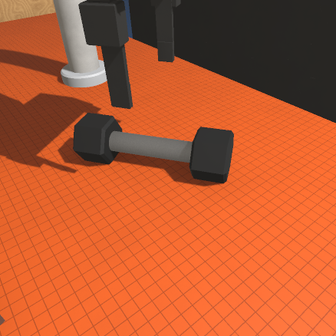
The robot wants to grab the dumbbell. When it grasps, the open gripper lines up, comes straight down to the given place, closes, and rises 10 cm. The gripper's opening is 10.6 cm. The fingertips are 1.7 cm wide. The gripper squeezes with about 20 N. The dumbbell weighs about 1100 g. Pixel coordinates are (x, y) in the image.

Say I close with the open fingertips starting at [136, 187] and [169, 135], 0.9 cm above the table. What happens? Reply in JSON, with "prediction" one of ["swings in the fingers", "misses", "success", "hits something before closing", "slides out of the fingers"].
{"prediction": "success"}
